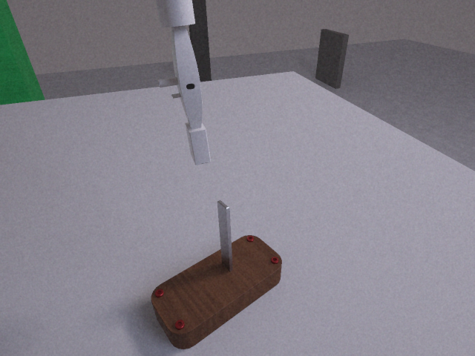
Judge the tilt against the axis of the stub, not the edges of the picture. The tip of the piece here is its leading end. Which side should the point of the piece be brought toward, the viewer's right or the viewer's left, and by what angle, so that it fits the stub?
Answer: The viewer's left, 3.4°
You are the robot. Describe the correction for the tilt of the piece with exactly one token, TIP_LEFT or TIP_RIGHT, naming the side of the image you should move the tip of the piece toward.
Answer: TIP_LEFT
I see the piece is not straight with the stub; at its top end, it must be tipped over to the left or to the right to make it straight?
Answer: It must be tipped to the right.
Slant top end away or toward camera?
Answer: toward
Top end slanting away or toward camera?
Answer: away
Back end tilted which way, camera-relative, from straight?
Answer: Away from the camera.
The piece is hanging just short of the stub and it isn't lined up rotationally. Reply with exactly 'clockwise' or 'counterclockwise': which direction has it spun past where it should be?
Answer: clockwise
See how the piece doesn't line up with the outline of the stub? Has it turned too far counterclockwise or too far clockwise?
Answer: clockwise
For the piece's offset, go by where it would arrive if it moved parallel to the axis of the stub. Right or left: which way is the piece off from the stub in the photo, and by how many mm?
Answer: Left, 8.5 mm
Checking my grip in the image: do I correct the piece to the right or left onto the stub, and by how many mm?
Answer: Right, 8.5 mm
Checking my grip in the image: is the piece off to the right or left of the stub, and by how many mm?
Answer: Left, 8.5 mm
